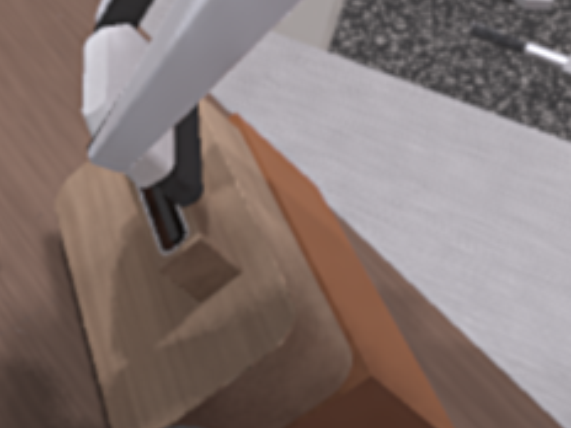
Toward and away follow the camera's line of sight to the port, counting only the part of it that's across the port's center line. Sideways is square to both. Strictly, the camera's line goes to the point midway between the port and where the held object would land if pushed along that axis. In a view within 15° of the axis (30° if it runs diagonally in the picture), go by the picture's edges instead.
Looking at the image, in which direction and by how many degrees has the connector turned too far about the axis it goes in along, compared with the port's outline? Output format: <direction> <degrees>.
clockwise 15

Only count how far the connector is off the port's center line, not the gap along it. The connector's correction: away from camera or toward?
Away from the camera.

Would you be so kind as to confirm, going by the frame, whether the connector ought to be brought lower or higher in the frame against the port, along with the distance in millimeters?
Lower, 13.0 mm

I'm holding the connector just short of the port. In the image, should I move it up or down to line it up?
down
